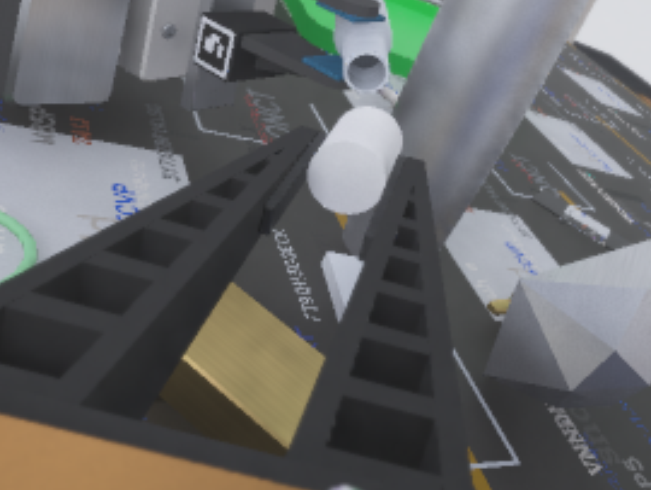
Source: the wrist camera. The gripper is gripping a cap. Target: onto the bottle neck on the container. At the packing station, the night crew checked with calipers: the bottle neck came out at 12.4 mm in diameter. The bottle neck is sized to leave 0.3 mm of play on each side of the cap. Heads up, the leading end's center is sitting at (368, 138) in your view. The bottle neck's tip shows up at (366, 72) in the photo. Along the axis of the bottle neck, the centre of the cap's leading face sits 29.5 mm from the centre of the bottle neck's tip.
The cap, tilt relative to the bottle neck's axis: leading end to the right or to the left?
Right

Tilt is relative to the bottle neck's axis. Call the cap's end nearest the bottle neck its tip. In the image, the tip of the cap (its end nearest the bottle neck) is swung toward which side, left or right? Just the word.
right

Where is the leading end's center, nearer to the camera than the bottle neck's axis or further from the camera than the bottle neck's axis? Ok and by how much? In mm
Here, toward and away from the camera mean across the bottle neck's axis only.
6.0 mm further

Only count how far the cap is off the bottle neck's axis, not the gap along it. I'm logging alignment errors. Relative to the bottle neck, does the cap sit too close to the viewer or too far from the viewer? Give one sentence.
It sits too far from the viewer.

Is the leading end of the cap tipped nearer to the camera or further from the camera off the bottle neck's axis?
Further

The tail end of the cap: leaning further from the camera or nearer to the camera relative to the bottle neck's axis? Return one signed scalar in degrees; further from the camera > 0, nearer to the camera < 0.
-5

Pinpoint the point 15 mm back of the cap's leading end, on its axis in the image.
(355, 162)

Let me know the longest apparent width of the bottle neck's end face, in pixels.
47

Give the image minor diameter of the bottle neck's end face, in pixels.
43

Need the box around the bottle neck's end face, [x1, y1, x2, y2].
[343, 50, 389, 94]

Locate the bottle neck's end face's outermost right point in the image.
(389, 70)

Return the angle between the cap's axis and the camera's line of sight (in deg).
23

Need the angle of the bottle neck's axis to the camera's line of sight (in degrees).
20

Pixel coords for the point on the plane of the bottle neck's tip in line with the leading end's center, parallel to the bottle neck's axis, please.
(364, 93)

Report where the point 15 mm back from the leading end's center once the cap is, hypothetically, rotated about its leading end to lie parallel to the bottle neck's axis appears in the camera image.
(370, 167)
